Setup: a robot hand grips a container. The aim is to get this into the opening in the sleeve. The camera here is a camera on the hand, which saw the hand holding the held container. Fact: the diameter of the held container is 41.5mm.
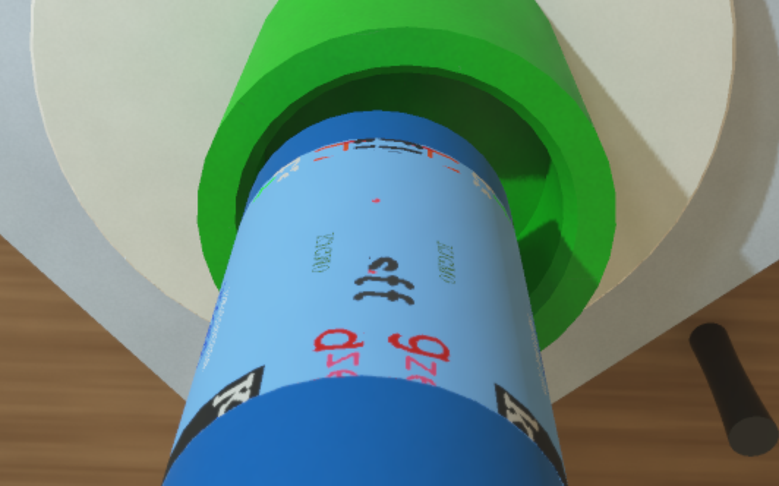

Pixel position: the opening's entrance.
(405,224)
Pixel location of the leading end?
(378,226)
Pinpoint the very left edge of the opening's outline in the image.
(247,219)
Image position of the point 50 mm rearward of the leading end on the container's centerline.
(367,466)
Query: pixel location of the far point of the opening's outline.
(401,355)
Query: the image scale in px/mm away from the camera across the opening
5.4
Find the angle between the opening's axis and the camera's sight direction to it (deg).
31°
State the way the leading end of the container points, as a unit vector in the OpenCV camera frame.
[0.01, -0.35, 0.94]
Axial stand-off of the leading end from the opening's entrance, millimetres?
4.2 mm
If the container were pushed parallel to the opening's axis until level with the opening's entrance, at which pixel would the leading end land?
(379,212)
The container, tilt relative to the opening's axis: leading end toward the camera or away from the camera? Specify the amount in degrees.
0°
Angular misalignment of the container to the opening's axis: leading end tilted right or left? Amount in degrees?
0°
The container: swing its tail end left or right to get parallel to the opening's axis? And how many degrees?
0°
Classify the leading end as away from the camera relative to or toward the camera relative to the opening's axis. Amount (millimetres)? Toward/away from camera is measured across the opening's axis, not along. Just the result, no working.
toward, 2.1 mm
